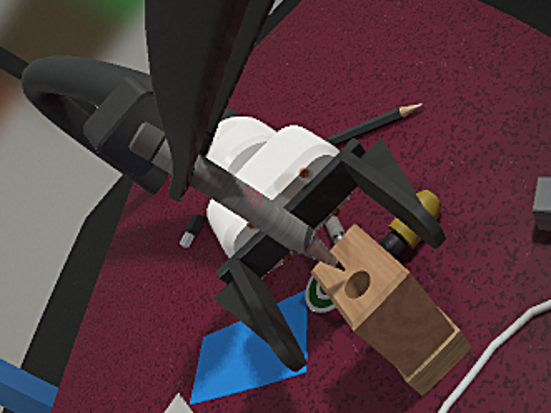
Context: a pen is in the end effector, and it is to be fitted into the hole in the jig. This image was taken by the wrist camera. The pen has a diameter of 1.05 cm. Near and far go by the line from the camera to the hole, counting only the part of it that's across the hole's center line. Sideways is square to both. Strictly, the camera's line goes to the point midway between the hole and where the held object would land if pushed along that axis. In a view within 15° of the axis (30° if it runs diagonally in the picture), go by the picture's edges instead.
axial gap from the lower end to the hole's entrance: 4 mm
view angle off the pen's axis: 58°
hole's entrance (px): (357, 284)
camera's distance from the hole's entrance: 15.0 cm
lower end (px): (344, 270)
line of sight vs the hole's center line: 46°
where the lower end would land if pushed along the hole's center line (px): (350, 275)
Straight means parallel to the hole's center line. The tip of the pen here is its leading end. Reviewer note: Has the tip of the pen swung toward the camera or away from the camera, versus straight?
The tip has swung 10° toward the camera.
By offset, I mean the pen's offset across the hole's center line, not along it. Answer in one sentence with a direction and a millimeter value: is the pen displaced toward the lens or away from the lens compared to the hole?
It is displaced 6 mm away from the lens.
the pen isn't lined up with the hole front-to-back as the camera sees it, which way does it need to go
forward, toward the camera
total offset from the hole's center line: 6 mm
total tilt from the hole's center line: 11°
